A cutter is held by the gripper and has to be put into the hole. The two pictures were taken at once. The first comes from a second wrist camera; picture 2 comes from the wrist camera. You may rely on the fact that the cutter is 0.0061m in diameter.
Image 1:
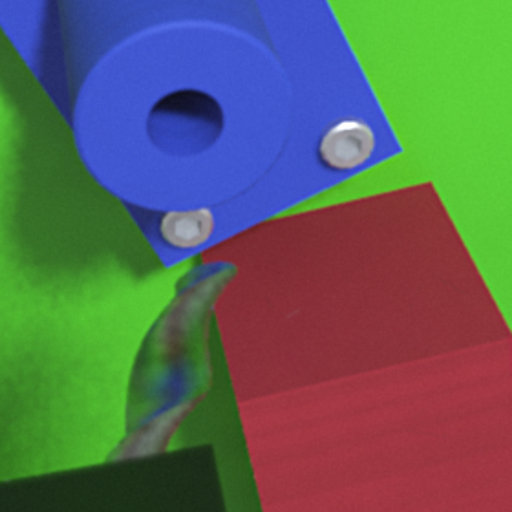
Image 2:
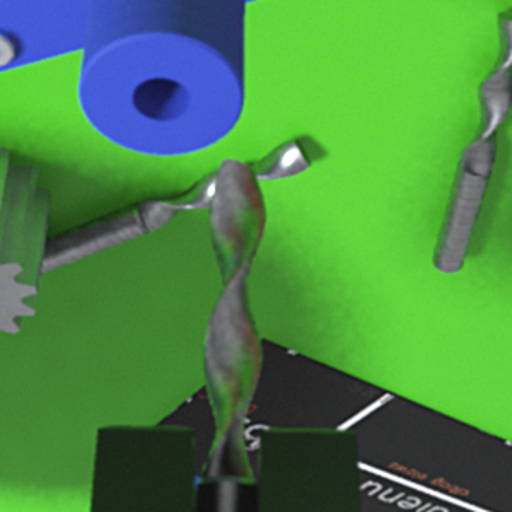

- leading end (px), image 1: (205, 279)
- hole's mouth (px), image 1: (185, 123)
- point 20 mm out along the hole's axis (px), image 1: (223, 266)
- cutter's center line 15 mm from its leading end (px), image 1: (160, 406)
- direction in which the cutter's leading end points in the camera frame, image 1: [0.24, -0.56, 0.80]
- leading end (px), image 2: (239, 169)
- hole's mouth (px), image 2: (161, 99)
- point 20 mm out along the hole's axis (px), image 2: (151, 234)
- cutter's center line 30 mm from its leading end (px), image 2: (229, 446)
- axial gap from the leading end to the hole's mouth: 9.9 mm
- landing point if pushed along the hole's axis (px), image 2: (240, 105)
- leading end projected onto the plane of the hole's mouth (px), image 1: (188, 210)

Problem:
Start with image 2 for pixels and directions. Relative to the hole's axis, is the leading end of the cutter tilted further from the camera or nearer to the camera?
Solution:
nearer

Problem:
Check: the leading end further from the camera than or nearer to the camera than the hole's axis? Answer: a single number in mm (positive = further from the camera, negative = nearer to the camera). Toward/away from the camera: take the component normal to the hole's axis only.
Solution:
0.4

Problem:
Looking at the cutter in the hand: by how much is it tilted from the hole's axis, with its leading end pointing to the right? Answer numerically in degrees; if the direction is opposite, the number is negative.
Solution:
0

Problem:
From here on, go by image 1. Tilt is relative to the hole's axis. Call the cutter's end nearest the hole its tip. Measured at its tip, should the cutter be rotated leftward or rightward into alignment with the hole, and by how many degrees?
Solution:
Leftward, 21°

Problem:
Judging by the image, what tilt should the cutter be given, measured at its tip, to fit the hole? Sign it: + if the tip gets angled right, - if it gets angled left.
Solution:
-21°
